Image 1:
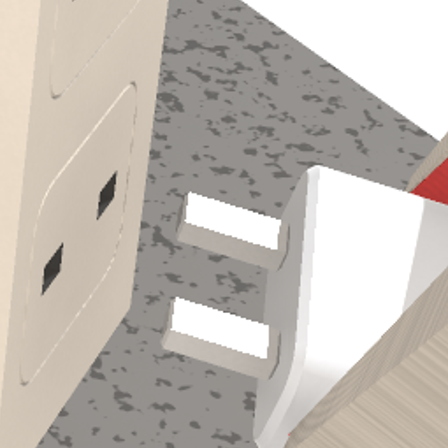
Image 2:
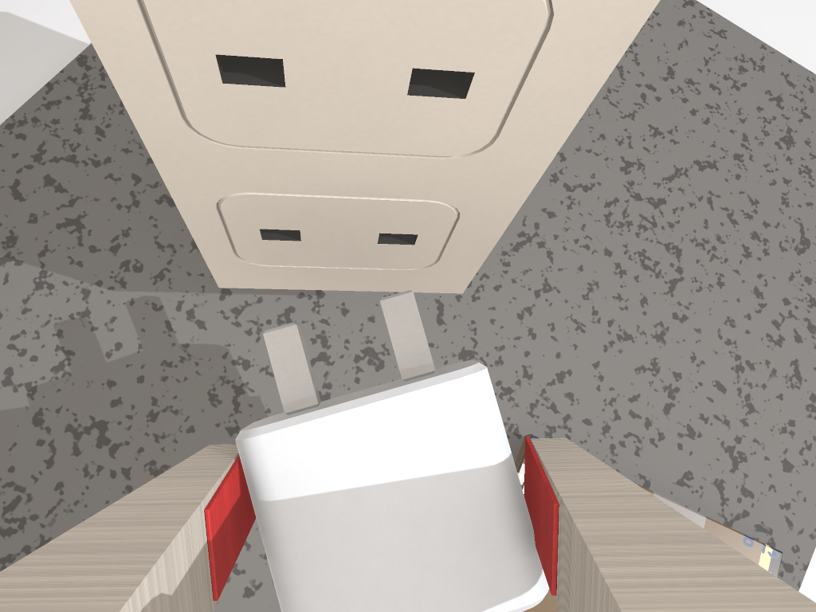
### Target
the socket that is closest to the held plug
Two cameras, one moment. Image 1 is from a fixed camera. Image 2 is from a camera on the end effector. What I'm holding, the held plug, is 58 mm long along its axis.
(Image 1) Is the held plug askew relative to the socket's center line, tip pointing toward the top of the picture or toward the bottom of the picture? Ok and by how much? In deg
Up, 1 deg
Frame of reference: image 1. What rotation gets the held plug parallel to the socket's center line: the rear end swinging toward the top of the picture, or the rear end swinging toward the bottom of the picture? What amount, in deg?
Up, 1 deg
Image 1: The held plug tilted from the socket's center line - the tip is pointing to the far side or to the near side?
Near side
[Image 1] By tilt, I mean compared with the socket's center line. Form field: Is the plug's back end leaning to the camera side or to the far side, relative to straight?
The back end leans 21° to the far side.
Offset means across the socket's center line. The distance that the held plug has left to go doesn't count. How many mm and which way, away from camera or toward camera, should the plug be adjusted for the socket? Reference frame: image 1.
1 mm toward the camera.
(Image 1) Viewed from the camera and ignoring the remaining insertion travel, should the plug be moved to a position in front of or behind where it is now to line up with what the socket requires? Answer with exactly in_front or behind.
in_front
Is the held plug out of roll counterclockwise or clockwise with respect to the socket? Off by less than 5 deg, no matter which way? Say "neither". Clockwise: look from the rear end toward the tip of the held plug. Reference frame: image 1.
Counterclockwise
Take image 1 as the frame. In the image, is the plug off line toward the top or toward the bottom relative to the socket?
Toward the bottom
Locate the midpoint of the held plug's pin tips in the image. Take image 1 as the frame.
[173, 267]
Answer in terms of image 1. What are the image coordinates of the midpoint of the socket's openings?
[80, 231]
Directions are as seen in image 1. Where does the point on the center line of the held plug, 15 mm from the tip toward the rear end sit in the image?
[275, 299]
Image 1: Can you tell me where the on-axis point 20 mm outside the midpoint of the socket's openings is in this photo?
[214, 271]
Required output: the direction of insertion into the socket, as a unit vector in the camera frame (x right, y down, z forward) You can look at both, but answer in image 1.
[-0.89, -0.24, 0.39]
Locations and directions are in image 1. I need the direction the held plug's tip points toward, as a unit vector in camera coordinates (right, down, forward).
[-0.95, -0.30, 0.04]
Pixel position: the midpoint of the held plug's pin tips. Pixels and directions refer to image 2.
[338, 310]
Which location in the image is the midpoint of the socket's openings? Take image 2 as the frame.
[339, 237]
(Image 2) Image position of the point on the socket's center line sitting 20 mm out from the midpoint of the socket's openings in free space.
[338, 339]
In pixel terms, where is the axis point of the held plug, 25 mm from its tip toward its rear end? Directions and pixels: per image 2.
[375, 441]
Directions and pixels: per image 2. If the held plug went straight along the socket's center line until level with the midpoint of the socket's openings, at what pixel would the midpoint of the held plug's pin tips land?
[339, 240]
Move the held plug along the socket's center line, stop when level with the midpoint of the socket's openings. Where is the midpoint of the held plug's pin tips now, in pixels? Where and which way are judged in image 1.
[79, 239]
